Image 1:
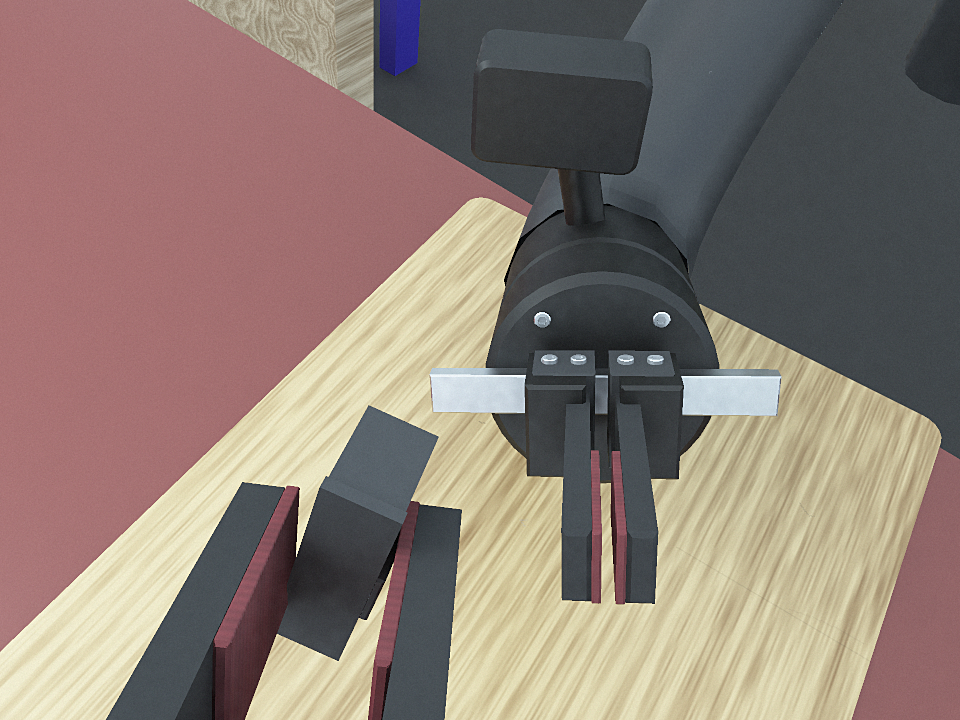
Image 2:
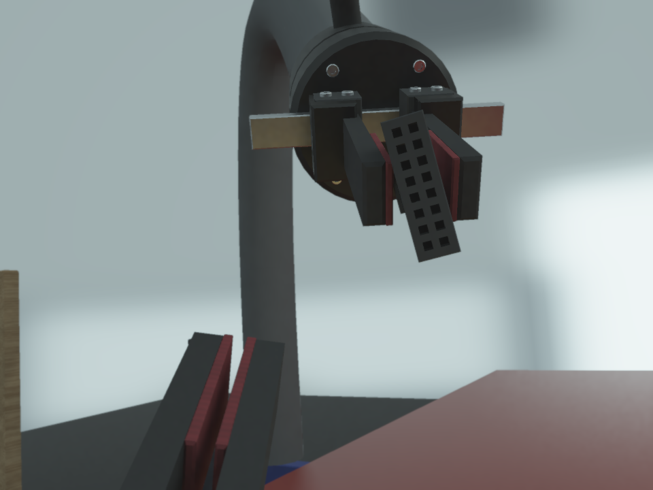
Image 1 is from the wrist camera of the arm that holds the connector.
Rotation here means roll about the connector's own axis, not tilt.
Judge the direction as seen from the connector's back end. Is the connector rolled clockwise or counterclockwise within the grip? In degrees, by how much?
12.6° clockwise

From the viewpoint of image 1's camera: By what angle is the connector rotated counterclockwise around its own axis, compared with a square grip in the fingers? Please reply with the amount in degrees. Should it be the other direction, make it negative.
-12.6

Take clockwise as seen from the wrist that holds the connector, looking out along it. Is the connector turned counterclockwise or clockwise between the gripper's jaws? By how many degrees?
12.6° clockwise

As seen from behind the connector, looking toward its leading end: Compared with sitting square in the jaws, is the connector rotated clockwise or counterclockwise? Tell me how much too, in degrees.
12.6° clockwise
